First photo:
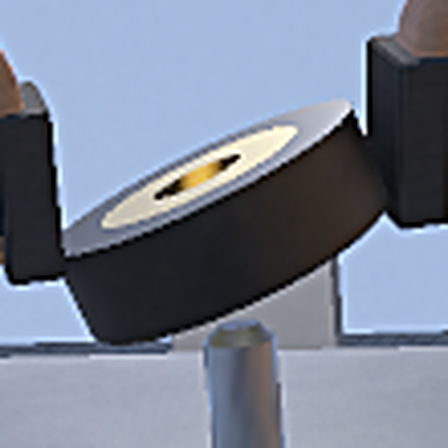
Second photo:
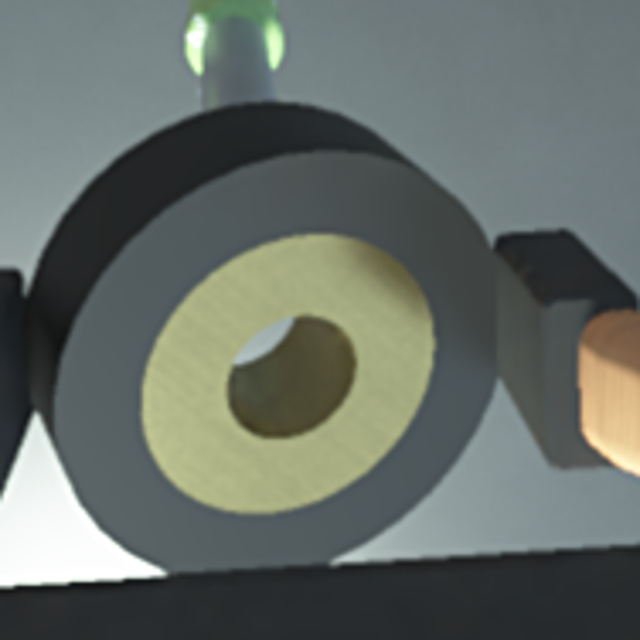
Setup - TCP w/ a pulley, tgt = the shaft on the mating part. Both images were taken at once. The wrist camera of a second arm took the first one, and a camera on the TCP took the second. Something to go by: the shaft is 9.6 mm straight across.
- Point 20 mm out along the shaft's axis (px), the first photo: [223, 166]
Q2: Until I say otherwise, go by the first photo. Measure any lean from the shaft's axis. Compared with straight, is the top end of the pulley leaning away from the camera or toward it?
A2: Toward
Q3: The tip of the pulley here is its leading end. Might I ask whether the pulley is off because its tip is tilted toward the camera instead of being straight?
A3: No
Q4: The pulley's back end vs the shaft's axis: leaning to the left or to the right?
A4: Left
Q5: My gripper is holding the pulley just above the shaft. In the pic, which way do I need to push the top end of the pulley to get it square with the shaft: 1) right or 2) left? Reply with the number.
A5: 1
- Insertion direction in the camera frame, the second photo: [0.00, -0.38, 0.92]
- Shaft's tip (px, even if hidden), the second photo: [247, 261]
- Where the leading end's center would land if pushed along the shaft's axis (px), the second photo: [237, 273]
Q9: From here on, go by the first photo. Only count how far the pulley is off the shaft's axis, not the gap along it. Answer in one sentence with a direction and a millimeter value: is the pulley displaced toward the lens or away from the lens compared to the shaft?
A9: It is displaced 1.5 mm away from the lens.
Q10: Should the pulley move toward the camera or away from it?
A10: toward
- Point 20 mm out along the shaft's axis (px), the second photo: [253, 372]
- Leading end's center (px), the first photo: [238, 269]
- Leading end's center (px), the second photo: [238, 308]
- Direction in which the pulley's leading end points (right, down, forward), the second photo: [-0.33, -0.35, 0.87]
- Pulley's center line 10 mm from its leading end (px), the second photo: [279, 361]
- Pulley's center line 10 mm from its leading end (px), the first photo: [206, 198]
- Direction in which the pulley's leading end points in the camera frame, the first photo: [0.44, 0.84, 0.32]
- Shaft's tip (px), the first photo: [237, 324]
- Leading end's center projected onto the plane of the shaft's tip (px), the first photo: [243, 321]
